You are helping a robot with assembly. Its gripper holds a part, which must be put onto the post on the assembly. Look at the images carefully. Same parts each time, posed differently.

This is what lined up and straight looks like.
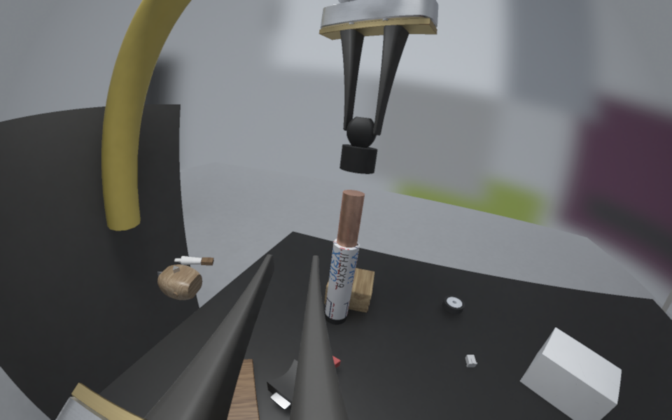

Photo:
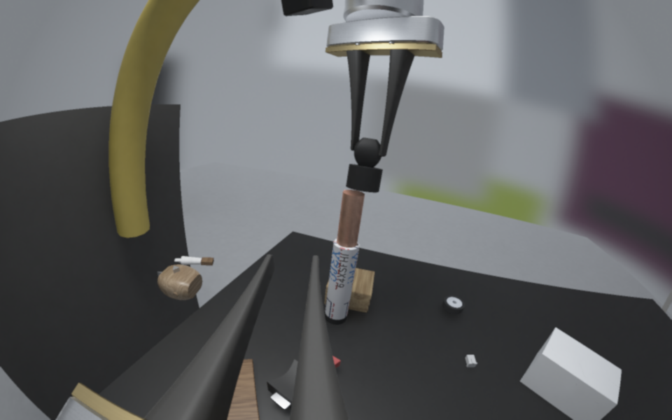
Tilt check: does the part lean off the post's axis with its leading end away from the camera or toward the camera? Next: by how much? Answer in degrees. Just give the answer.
6 deg toward

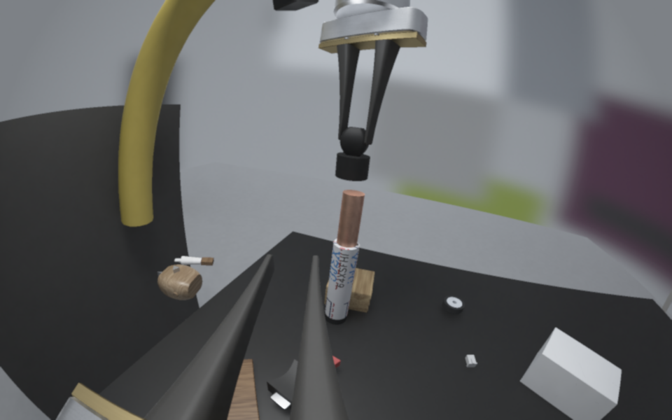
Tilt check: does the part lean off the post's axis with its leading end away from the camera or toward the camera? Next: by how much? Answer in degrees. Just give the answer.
3 deg away

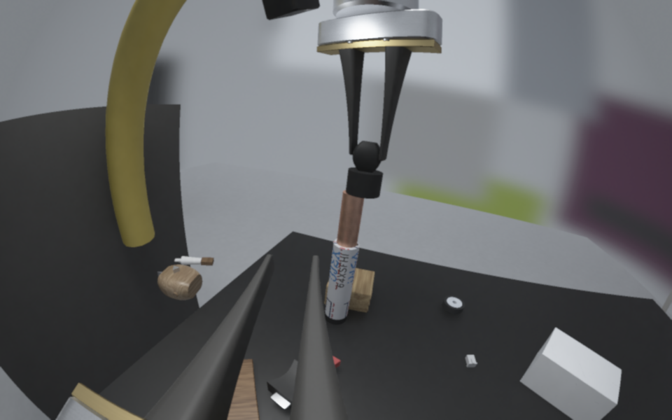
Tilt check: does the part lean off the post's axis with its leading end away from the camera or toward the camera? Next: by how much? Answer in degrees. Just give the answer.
0 deg

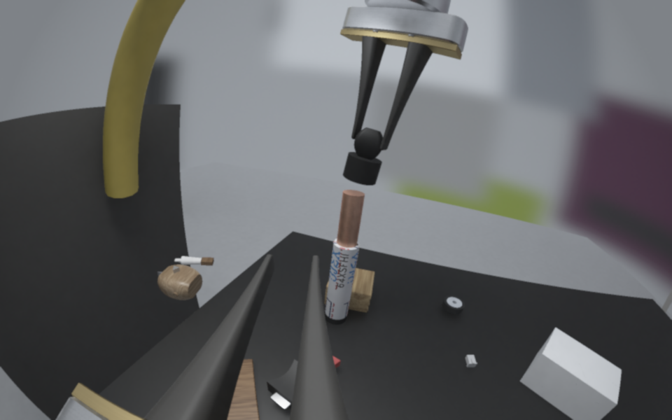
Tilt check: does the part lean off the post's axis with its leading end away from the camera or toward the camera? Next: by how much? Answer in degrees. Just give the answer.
4 deg away
